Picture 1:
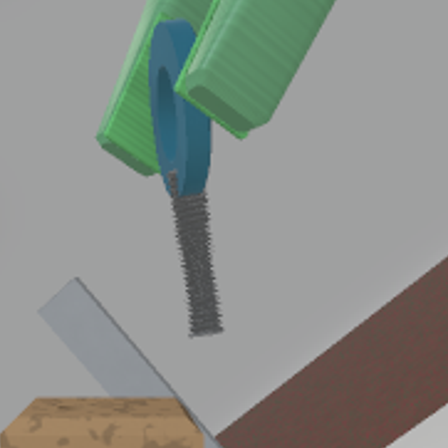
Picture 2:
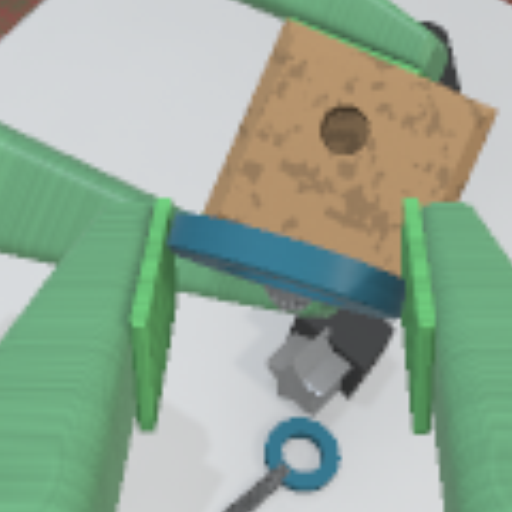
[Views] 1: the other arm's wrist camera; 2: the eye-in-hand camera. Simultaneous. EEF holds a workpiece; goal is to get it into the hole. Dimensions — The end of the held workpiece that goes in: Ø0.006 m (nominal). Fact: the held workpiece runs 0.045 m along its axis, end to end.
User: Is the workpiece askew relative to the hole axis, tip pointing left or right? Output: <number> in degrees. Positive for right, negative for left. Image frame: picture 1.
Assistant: +8.8
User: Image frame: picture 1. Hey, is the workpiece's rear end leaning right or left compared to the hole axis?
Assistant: Left
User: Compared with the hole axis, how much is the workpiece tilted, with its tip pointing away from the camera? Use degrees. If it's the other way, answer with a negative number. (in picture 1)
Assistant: +1.7
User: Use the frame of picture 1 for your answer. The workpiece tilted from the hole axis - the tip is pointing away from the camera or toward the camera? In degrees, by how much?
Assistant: 1.7° away
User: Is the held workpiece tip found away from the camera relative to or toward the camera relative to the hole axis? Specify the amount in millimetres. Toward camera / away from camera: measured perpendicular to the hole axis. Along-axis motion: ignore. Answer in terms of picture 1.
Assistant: 3 mm away
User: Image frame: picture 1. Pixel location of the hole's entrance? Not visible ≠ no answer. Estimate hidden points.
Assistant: [77, 407]
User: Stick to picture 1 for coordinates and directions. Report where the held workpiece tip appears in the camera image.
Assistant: [206, 334]
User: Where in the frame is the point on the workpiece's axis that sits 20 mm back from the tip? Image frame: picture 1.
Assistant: [189, 202]
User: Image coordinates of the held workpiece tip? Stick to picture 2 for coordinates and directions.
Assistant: [292, 288]
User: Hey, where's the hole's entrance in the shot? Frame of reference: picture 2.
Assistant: [345, 130]
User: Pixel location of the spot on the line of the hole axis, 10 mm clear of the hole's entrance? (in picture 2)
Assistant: [343, 127]
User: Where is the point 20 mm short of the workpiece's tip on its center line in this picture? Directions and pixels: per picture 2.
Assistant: [289, 276]
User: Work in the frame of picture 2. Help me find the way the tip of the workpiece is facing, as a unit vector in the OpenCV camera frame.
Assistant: [0.03, 0.11, 0.99]
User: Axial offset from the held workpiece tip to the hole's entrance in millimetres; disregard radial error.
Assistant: 11 mm
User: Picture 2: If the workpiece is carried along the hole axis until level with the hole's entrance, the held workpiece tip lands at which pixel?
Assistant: [297, 280]
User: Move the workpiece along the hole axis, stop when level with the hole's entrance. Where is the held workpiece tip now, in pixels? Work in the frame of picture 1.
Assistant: [204, 406]
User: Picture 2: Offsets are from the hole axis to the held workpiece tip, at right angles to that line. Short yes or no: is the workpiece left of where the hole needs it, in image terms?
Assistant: Yes
